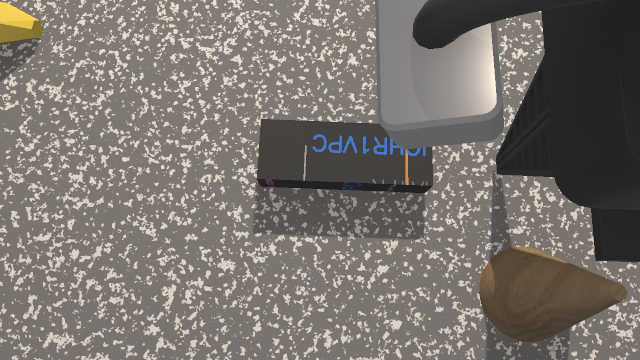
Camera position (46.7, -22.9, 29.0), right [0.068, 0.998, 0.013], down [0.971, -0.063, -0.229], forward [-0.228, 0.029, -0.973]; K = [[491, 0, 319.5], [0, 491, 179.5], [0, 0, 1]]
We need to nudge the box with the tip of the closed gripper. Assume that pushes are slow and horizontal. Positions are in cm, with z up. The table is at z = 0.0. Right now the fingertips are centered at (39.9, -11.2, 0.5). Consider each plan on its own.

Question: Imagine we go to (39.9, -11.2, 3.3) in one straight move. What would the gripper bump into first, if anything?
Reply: Nothing

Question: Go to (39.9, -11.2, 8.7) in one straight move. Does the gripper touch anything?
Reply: No.

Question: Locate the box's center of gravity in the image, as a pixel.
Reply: (344, 156)

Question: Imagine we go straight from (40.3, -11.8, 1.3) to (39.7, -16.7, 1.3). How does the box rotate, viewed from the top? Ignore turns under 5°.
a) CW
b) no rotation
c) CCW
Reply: b

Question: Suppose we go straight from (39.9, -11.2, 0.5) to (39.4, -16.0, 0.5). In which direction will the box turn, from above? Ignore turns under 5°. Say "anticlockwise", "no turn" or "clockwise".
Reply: no turn

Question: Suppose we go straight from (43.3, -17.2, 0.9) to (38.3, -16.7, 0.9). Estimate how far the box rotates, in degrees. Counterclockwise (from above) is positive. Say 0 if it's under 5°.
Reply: 32

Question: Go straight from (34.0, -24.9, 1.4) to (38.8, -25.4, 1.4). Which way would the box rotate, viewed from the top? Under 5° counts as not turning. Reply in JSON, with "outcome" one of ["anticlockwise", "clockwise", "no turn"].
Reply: {"outcome": "anticlockwise"}

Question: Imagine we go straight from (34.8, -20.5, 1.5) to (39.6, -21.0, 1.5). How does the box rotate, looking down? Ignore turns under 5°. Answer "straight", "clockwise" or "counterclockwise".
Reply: counterclockwise
